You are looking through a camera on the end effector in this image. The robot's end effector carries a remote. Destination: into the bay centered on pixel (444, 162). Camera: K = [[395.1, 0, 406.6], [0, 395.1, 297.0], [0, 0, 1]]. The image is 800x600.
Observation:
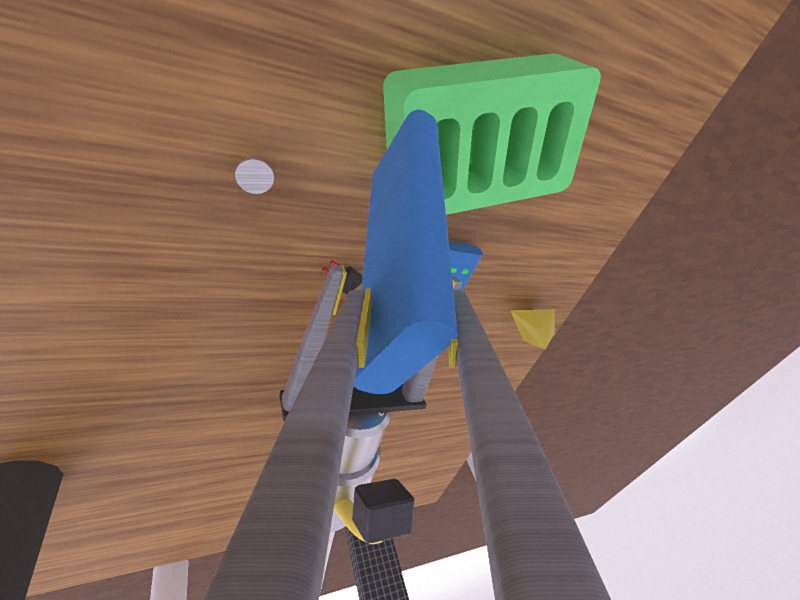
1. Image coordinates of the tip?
(402, 153)
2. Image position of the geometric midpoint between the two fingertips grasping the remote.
(407, 298)
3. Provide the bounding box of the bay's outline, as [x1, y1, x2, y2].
[430, 118, 460, 200]
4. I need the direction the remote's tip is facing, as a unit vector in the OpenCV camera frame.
[0.00, -0.77, 0.64]
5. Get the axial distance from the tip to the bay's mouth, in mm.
17.8 mm
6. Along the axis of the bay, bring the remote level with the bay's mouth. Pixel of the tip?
(392, 139)
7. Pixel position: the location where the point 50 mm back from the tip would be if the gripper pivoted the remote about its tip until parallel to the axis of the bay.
(441, 201)
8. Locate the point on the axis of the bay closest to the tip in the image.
(457, 175)
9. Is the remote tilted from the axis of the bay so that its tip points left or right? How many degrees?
right, 18 degrees
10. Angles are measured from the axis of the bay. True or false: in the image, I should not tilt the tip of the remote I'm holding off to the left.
False
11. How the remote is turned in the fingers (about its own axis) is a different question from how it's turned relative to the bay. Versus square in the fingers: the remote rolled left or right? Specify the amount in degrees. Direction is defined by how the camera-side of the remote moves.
right, 30 degrees
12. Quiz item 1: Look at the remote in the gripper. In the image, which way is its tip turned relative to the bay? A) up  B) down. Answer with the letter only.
A
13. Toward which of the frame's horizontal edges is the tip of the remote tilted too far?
Toward the top edge
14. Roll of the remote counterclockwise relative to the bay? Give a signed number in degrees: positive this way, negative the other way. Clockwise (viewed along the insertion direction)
-30
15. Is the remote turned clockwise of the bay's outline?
Yes.
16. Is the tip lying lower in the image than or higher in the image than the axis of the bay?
higher
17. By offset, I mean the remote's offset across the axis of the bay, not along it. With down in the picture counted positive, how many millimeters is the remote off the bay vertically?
-16.2 mm
